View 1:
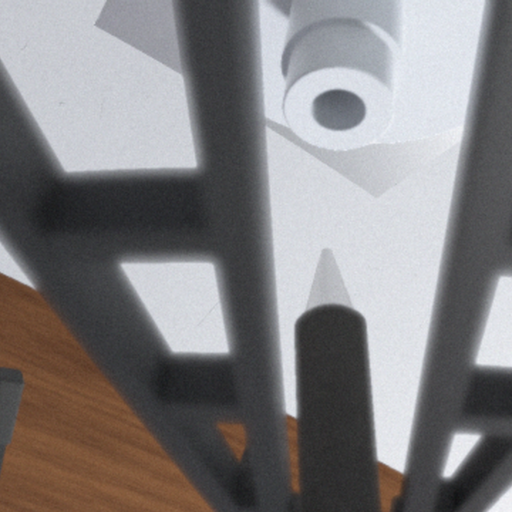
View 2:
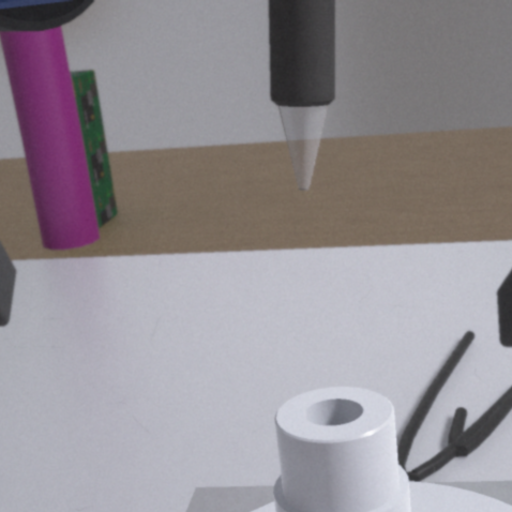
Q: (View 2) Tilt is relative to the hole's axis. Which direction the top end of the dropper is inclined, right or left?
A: It is inclined to the right.
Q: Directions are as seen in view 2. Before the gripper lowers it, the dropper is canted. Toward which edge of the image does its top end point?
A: Right
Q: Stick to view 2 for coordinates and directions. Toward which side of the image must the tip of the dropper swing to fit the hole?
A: Right
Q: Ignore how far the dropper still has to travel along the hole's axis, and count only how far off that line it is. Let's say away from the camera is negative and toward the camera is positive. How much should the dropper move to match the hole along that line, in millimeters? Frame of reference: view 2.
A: +3 mm
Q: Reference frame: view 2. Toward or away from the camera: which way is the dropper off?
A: Away from the camera
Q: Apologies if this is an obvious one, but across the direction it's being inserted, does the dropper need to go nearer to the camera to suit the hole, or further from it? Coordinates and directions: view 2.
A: nearer
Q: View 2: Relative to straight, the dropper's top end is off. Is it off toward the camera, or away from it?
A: away
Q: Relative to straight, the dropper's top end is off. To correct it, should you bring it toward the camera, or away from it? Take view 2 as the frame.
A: toward
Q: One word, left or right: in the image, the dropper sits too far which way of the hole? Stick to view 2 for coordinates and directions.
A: left
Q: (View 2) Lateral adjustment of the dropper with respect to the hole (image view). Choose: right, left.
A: Right
